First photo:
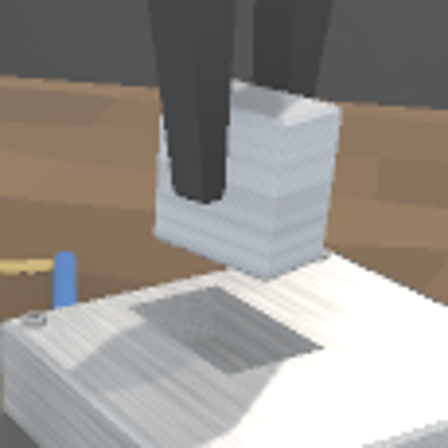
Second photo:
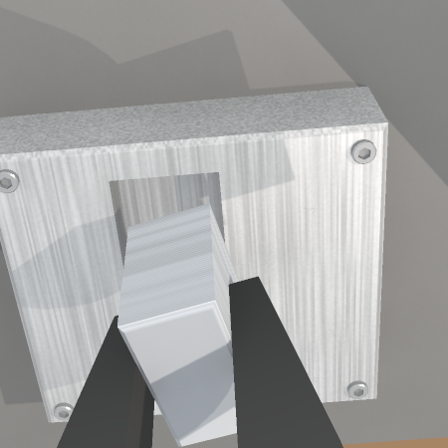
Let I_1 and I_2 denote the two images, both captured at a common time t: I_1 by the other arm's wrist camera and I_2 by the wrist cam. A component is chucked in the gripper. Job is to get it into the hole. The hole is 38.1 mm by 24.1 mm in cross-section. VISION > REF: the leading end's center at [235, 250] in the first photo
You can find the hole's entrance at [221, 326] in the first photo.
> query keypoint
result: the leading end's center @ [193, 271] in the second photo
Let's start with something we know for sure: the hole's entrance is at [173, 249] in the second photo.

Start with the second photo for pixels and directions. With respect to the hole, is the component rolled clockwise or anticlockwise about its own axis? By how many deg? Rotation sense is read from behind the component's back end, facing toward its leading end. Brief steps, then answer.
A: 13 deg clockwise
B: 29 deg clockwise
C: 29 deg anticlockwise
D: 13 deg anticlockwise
Across its leading end, its midline runs from [159, 281] to [228, 262]
Matched to the hole, that would run from [157, 274] to [229, 268]
So it's rolled about 13° anticlockwise
=> D
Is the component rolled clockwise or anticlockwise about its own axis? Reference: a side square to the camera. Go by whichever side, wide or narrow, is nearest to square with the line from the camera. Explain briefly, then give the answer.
Across its leading end, its midline runs from [159, 281] to [228, 262]
Square to the camera, that would run from [157, 272] to [229, 270]
So it's rolled about 18° anticlockwise
=> Anticlockwise
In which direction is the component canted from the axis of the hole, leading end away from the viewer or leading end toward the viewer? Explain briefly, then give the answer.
Leading end at [193, 271]
30 mm back along its center line: [195, 374]
If it were straight, that would be at [193, 370]
The difference has a component of 3.8 px away from the viewer
At about 4.3 px/mm, that's 3.8 / 4.3 = 0.9 mm
Its back end leans asin(0.9 / 30) = 2° that way, so its leading end points toward the viewer
=> Toward
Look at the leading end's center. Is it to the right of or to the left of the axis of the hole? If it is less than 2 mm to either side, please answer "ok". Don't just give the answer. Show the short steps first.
Leading end at [193, 271], hole at [173, 249]
Gap along the axis ≈ 14.7 mm
Pushed straight in, it lands at [193, 234]
Its miss has a component of 20.1 px to the right
Scale that way ≈ 4.38 px/mm
Offset = 20.1 / 4.38 = 4.6 mm
=> Right
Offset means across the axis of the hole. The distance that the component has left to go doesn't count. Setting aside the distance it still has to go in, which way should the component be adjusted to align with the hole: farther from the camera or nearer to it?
Farther
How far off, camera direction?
4.3 mm too close to the camera.
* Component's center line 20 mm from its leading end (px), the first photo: [244, 157]
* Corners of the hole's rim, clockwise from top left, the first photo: [126, 306], [217, 285], [325, 348], [227, 375]
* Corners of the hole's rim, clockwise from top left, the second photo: [108, 181], [219, 172], [230, 311], [132, 318]
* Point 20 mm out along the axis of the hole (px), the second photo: [170, 303]
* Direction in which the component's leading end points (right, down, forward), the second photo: [-0.03, -0.52, 0.85]
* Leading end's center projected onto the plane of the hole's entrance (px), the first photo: [231, 315]
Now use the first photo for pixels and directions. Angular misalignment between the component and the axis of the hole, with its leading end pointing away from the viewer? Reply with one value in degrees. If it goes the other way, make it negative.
1
